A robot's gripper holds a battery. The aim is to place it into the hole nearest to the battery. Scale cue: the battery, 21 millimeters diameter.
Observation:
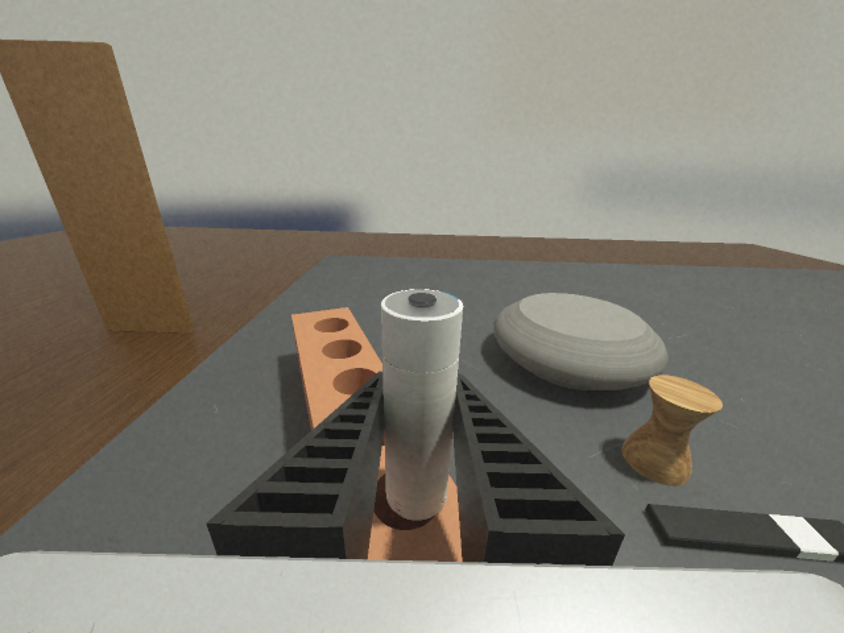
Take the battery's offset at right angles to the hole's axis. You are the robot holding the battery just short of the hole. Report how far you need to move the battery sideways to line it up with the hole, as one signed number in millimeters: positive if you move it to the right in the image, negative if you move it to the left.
-3.6 mm

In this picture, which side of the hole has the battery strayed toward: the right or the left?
It has strayed toward the right.

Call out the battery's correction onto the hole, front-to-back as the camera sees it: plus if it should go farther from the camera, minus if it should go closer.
-0.8 mm

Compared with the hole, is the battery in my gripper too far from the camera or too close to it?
It's too far from the camera.

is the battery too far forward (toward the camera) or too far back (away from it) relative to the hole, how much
too far back, 0.8 mm
